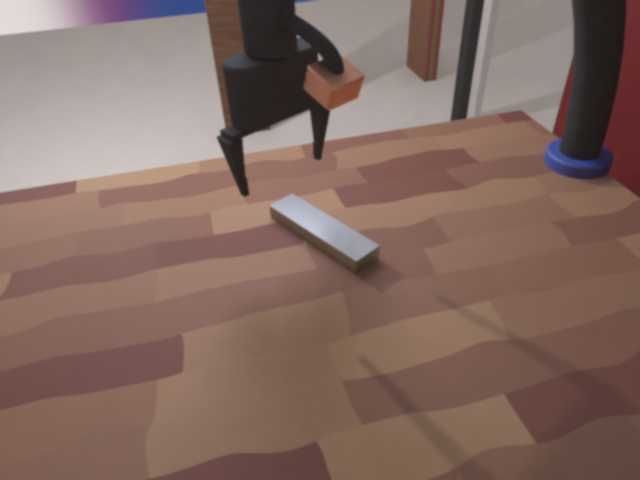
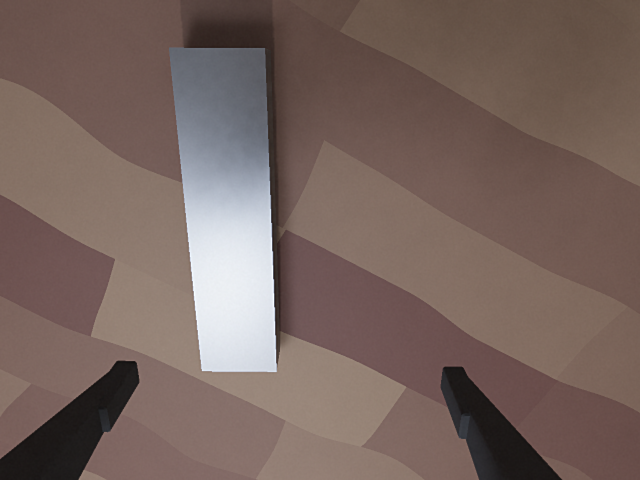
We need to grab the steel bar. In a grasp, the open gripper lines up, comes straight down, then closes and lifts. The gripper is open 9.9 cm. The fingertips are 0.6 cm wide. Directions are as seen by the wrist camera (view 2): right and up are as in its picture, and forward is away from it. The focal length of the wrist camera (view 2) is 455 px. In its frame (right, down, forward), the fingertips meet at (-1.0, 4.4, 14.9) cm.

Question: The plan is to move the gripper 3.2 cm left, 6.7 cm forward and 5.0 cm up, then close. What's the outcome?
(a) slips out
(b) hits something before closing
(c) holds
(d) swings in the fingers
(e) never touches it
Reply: c

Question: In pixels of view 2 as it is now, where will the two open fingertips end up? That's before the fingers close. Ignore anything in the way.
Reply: (127, 225) and (335, 228)

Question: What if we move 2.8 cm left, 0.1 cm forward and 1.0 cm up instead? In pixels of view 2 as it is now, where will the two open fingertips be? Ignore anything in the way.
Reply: (55, 340) and (354, 345)

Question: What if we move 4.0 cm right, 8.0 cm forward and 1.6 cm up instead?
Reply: (281, 294) and (478, 298)

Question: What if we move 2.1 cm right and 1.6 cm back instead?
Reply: (188, 388) and (528, 394)

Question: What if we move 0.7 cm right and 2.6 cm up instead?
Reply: (159, 293) and (462, 299)

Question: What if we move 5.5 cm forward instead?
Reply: (187, 336) and (408, 340)

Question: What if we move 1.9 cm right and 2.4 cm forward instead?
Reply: (214, 353) and (475, 358)
